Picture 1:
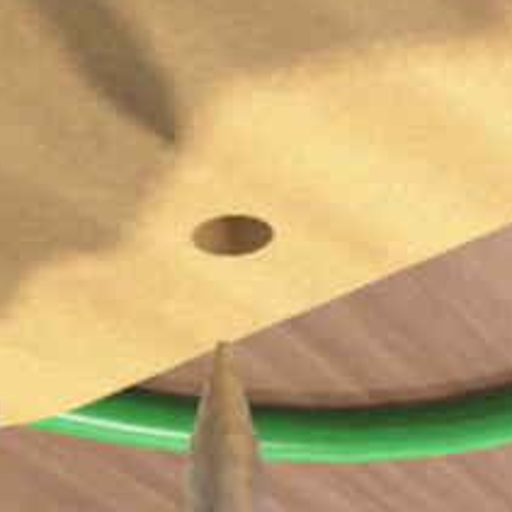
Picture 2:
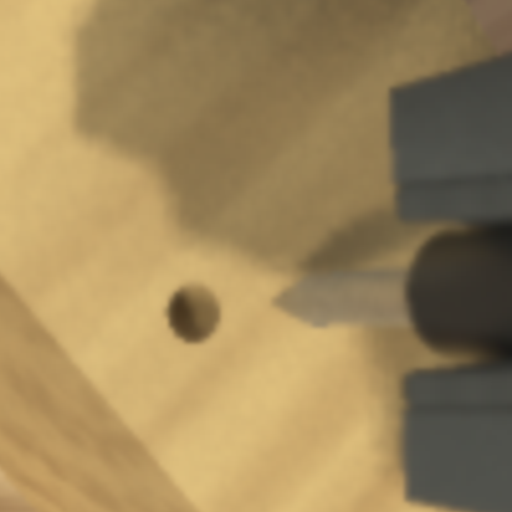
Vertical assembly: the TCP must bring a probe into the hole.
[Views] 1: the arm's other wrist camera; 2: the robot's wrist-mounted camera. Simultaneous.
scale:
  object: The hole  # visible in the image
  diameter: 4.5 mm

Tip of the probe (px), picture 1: (222, 342)
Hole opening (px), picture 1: (232, 235)
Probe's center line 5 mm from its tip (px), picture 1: (223, 448)
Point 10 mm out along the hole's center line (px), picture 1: (234, 428)
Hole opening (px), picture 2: (194, 313)
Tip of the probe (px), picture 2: (273, 302)
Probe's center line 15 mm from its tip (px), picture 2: (396, 296)
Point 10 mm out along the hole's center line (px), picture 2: (264, 310)
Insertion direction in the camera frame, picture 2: [-0.54, -0.03, 0.84]
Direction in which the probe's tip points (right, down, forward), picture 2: [-0.54, -0.03, 0.84]
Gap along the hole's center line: 7.0 mm
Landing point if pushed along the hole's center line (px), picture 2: (224, 304)
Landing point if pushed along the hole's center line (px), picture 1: (221, 211)
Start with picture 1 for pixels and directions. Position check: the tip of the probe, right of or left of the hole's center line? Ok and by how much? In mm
0.6 mm left
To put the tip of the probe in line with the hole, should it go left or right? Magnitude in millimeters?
0.6 mm right
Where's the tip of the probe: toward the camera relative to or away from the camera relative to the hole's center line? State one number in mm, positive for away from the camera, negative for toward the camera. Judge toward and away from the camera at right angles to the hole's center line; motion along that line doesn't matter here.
-2.7
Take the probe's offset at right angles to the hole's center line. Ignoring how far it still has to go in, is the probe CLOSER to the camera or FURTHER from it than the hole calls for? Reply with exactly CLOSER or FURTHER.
CLOSER
